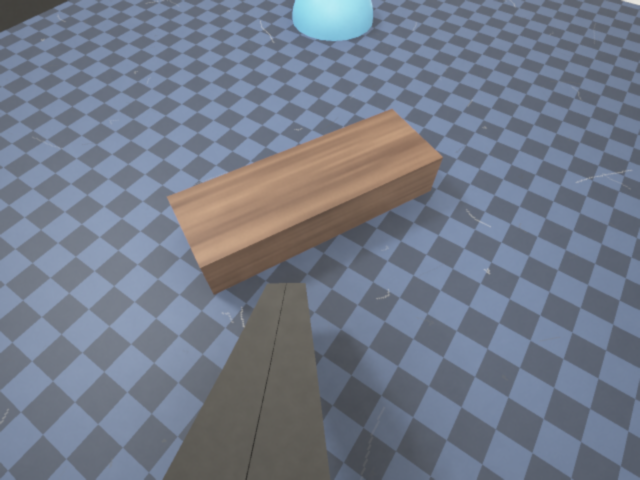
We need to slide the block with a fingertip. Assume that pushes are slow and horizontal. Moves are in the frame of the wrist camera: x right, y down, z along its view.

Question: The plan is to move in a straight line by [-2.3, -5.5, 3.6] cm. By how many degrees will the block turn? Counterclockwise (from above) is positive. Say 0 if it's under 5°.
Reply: -38

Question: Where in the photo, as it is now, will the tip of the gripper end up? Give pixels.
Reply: [243, 167]

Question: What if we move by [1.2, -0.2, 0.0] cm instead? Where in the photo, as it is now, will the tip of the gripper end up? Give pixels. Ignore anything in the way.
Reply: [318, 293]

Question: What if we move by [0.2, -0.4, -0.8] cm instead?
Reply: [290, 290]

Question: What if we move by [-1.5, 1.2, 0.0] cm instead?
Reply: [246, 331]

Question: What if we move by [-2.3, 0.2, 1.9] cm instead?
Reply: [237, 295]

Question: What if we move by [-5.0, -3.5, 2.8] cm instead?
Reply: [180, 210]
